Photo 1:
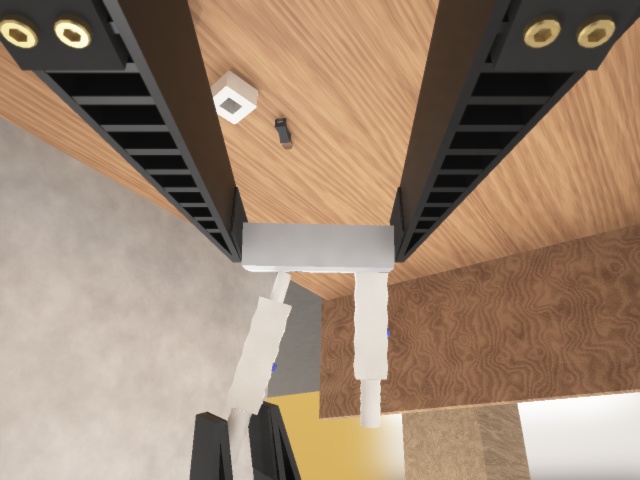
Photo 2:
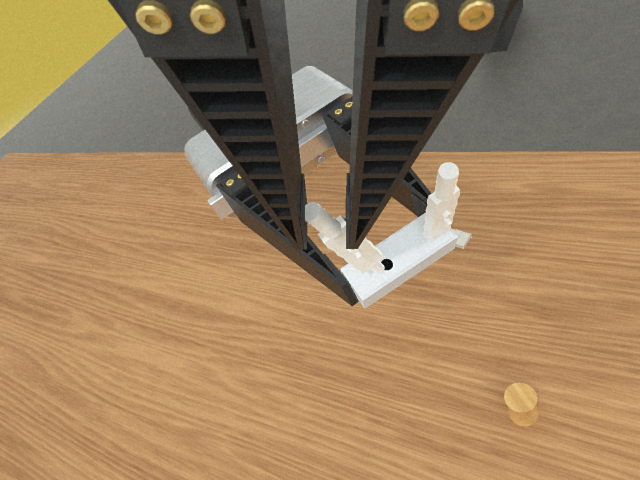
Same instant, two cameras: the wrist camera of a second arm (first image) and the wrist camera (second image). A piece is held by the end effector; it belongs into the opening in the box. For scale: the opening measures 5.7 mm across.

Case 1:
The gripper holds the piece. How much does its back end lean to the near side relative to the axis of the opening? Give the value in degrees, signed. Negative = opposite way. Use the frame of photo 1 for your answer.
+10

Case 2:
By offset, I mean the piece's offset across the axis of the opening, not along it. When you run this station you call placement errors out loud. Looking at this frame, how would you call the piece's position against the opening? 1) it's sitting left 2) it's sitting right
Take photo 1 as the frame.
1

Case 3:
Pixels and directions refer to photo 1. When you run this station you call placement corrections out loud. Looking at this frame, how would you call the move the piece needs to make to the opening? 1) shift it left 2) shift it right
2

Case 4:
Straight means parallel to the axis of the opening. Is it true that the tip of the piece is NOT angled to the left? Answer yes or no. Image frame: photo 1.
yes
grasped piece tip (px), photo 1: [284, 273]
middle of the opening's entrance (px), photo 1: [295, 271]
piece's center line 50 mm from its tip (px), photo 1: [240, 415]
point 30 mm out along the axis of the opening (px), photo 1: [294, 355]
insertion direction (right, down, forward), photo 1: [0.02, -1.00, 0.10]
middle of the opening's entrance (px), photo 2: [386, 264]
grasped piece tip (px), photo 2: [379, 268]
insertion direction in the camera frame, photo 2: [0.14, 0.37, 0.92]
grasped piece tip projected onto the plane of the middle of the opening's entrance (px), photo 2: [379, 269]
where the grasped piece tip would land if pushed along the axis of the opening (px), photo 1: [284, 271]

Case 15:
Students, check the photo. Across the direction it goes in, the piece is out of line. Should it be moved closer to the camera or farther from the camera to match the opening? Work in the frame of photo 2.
Farther

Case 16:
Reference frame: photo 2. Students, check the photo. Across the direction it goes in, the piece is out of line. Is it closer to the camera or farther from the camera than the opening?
Closer
